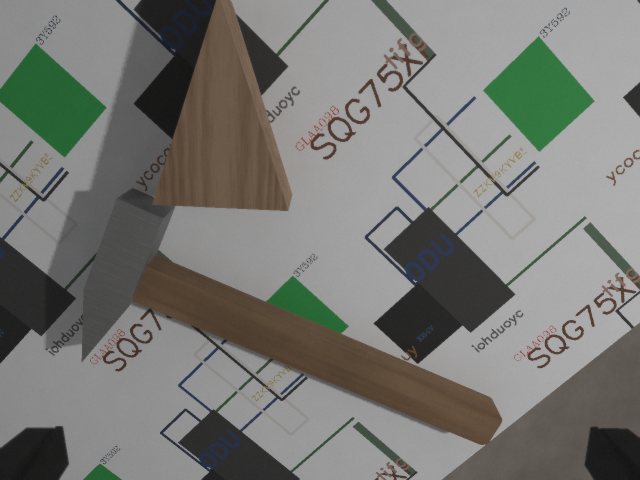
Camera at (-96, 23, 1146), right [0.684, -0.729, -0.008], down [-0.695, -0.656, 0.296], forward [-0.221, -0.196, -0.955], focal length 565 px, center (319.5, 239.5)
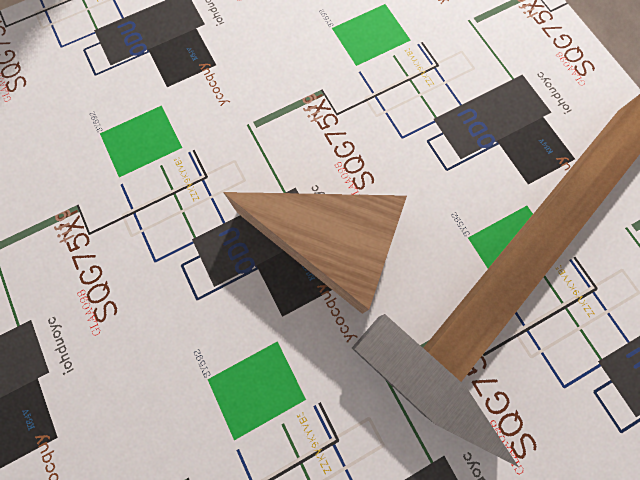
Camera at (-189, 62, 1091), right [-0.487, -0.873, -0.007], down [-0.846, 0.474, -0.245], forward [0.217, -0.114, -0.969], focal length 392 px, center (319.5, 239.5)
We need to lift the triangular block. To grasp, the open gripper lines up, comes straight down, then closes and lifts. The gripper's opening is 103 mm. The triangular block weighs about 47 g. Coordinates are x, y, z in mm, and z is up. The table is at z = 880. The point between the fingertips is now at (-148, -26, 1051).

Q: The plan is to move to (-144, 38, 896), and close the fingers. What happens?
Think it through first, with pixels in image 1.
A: Open fingertips: (105, 124) and (341, 124)
Their height above the table: 16 mm
Way in: clear.
The fingers overlap it by 15 mm from their tips.
Width at the pads: 37 mm
Once gripped, the pads press on it about 20° from head-on.
Weight: about 47 g
Center of mass: (226, 136), 5 mm horizontally from the middle of where it's gripped
The pads can hold that.
Answer: It's held firmly, and lifts cleanly.
